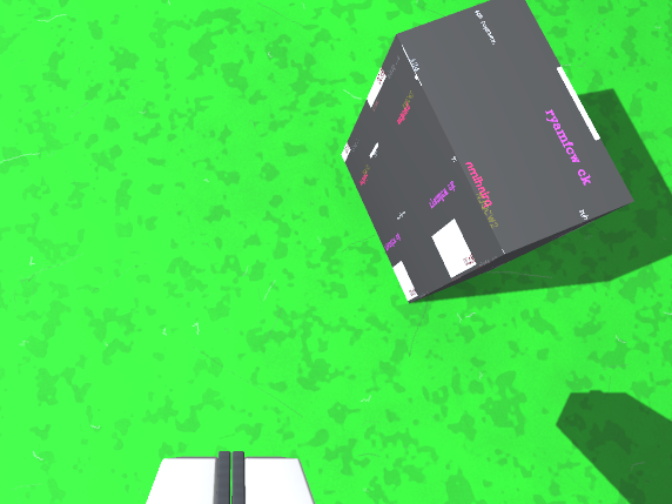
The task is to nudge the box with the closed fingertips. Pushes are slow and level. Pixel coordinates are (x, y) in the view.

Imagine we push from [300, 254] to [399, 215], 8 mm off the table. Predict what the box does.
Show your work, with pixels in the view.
In the view, it goes mostly right.
The center of mass is at [455, 172]. Projected to the push's height, it's at [422, 205].
The push's line passes through the center of mass.
Pushing right, through the center of mass, slides it with almost no turn.
Answer: It slides along with almost no turn.
